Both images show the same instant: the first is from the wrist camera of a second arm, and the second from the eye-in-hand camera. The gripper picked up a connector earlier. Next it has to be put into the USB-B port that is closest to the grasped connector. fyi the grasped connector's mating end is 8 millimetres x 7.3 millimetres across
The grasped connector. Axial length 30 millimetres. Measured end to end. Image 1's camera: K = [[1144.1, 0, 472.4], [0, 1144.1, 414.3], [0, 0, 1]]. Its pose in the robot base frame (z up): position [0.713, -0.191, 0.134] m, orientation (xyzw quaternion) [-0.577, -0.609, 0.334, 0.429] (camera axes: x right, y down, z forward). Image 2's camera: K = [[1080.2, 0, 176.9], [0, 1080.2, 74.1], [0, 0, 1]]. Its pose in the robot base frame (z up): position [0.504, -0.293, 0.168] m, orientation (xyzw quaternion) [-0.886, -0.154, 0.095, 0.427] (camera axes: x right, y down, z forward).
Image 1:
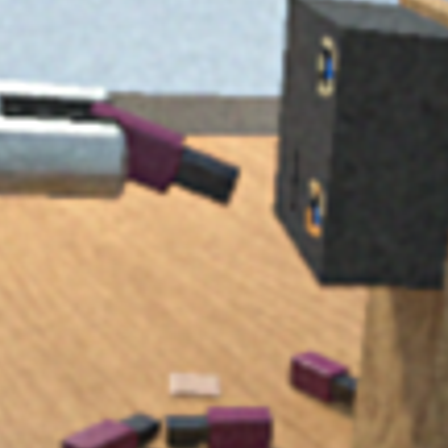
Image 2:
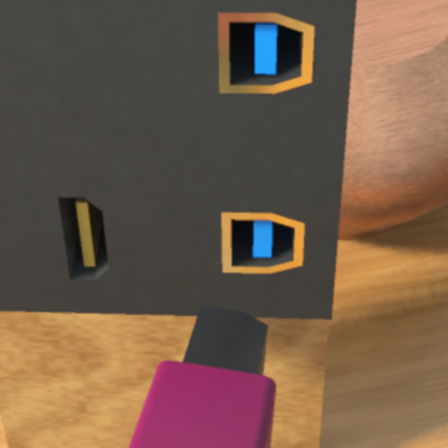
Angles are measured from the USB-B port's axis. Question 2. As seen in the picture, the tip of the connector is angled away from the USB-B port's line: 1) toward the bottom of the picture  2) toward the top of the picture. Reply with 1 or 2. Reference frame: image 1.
1

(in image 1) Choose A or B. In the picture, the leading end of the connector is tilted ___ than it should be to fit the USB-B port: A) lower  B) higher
A

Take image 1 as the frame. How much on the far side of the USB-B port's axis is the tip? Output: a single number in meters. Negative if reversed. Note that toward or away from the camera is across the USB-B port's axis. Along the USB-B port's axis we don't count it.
0.0025

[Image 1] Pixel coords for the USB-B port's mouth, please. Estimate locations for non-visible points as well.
(315,209)

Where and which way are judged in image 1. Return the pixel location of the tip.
(233,189)

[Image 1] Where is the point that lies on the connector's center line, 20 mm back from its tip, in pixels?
(137,150)

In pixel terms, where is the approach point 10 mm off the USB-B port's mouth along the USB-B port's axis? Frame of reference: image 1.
(267,207)

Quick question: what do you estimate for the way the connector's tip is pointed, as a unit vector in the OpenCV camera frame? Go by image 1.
[0.88, 0.32, 0.36]

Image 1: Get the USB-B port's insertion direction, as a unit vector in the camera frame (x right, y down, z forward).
[0.94, -0.02, 0.35]

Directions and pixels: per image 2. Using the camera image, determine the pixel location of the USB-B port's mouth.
(262,243)

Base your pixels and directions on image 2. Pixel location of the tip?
(232,340)

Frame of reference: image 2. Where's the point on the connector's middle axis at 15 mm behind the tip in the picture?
(209,430)

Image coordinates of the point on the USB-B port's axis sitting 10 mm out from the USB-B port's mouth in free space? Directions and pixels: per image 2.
(262,309)

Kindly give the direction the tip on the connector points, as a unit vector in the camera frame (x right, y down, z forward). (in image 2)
[0.19, -0.34, 0.92]

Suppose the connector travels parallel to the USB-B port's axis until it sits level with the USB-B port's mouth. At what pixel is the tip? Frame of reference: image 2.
(235,228)

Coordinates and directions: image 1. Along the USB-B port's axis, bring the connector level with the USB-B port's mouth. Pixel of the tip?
(313,193)
